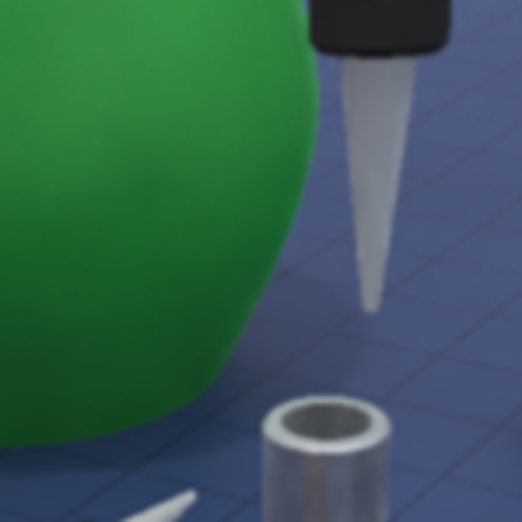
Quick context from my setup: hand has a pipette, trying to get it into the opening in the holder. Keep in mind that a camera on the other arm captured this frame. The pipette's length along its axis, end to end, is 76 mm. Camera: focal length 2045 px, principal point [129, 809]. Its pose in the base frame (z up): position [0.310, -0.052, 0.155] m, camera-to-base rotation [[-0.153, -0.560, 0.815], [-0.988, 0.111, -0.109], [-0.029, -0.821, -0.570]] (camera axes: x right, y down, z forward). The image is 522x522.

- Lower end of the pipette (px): [370, 309]
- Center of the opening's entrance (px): [326, 421]
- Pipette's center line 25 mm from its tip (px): [378, 61]
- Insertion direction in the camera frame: [0.03, 0.82, 0.57]
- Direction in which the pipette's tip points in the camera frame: [0.02, 0.89, 0.46]
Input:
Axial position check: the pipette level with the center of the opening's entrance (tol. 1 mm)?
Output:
No
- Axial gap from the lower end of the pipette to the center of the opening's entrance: 5.9 mm
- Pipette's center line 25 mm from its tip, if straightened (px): [380, 67]
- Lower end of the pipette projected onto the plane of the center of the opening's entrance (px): [368, 361]
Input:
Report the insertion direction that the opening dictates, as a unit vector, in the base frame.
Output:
[0.00, 0.00, -1.00]
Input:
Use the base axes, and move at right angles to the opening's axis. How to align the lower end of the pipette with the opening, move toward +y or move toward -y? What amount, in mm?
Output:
+y, 7.9 mm
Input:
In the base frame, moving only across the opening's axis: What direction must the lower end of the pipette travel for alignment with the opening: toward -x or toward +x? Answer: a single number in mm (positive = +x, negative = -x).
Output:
-14.1
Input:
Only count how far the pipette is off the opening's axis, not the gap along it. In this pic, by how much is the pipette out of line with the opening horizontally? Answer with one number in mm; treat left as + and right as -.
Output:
-4.1 mm
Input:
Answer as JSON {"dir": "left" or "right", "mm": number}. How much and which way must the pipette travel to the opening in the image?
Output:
{"dir": "left", "mm": 4.1}
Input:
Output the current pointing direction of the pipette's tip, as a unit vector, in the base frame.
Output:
[-0.13, 0.03, -0.99]
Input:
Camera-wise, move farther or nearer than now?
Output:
Nearer
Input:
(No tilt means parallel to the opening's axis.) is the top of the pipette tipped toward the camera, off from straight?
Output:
no
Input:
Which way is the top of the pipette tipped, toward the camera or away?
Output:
away
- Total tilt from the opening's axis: 7°
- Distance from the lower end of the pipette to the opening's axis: 16.2 mm
